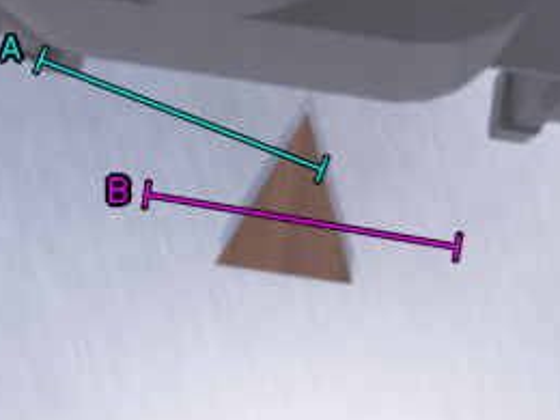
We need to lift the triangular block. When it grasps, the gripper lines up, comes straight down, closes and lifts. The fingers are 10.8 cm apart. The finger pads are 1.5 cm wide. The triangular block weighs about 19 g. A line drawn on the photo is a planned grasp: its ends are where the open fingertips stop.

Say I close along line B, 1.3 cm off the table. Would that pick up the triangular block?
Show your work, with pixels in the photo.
Open fingertips: (146, 194) and (457, 247)
Way in: clear.
The fingers overlap it by 1.1 cm from their tips.
Width at the pads: 3.6 cm
Once gripped, the pads press on it about 25° from head-on.
Weight: about 19 g
Center of mass: (292, 220), 0.0 cm horizontally from the middle of where it's gripped
The pads can hold that.
Answer: Yes
